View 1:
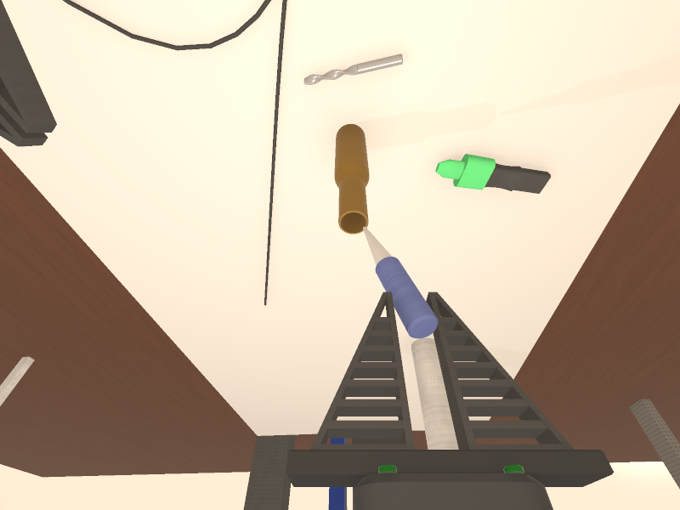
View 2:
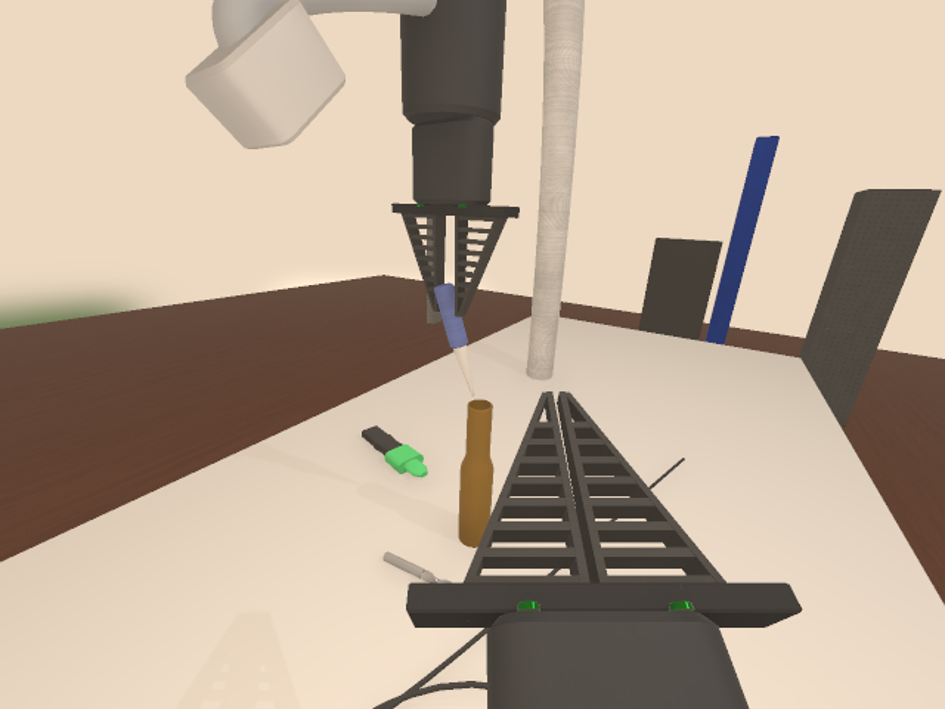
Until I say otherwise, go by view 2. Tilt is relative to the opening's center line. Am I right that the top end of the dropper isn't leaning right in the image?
Yes
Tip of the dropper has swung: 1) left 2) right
2
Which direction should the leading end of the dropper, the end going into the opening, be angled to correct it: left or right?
left
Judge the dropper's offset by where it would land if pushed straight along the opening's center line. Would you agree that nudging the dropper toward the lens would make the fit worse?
No
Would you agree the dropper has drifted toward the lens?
No
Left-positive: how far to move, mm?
-5.2 mm
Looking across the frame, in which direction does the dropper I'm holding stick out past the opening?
To the left.
